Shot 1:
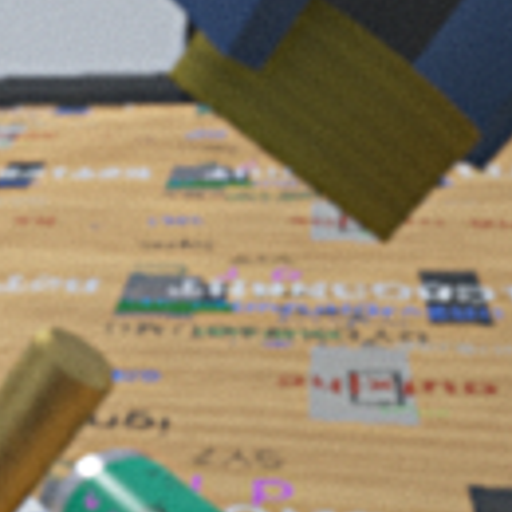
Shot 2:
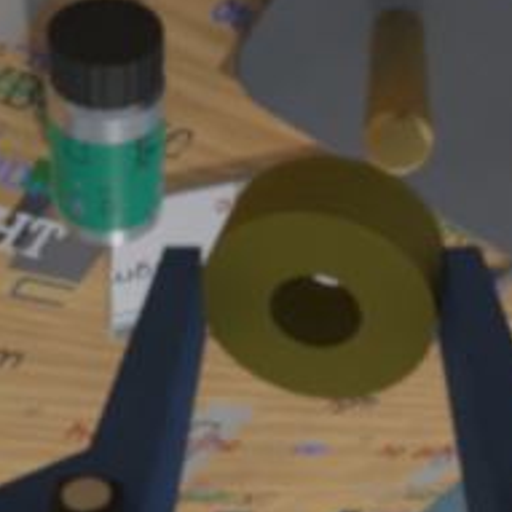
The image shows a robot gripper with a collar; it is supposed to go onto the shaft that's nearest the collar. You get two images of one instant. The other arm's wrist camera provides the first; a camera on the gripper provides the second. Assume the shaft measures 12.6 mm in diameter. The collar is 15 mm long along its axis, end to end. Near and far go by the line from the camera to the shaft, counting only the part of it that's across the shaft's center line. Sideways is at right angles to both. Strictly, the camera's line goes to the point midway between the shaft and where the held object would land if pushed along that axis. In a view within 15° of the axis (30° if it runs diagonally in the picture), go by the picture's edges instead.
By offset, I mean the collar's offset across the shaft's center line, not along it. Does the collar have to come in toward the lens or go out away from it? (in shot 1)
in

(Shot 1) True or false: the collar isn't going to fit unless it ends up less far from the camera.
True

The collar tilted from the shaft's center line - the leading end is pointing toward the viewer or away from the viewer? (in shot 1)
toward

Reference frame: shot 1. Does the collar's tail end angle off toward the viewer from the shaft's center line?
no
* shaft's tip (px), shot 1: [81, 351]
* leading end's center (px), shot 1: [274, 159]
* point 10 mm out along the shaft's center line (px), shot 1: [128, 288]
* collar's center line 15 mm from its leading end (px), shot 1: [362, 52]
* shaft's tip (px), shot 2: [397, 145]
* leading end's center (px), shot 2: [335, 250]
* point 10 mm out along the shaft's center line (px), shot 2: [397, 171]
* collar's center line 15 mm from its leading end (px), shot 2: [315, 311]
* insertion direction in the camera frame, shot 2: [0.08, -0.34, 0.94]
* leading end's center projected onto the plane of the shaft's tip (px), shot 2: [345, 158]
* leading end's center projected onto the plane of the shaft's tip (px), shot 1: [123, 357]

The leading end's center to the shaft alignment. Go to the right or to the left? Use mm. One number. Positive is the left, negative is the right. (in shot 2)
-9.2

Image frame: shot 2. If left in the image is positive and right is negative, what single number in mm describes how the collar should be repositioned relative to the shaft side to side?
-9.2 mm
